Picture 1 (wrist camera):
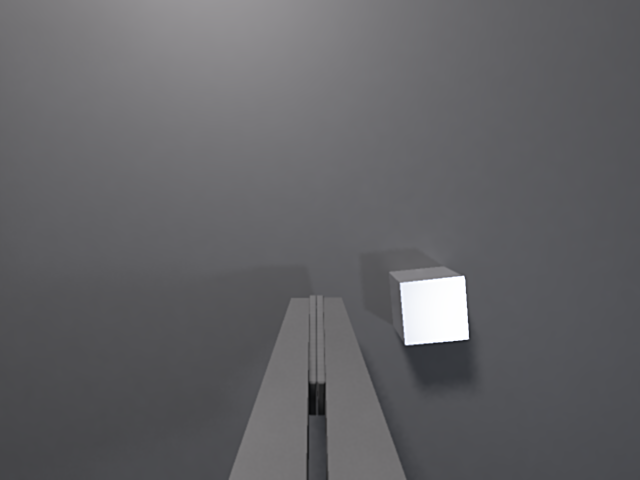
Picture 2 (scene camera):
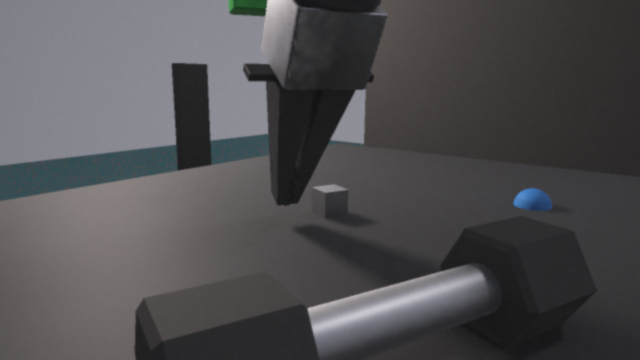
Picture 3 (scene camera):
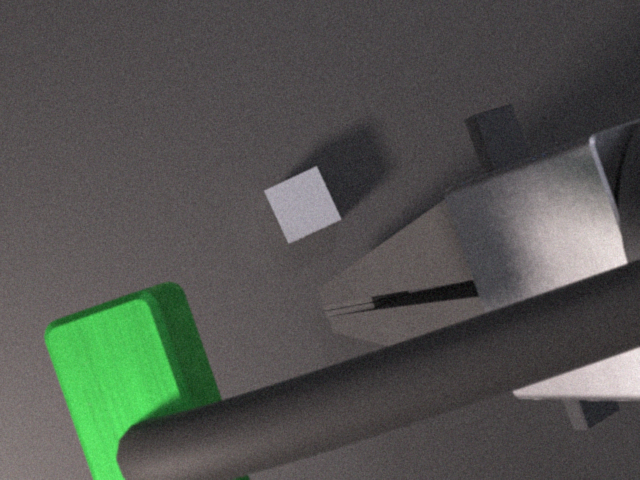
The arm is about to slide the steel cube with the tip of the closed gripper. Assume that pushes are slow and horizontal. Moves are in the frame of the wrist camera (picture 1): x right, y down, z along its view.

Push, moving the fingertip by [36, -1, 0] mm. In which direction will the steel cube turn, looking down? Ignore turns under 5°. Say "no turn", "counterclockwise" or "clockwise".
no turn

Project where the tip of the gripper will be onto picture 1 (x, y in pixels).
[407, 308]

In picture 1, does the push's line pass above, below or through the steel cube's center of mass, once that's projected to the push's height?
Through it
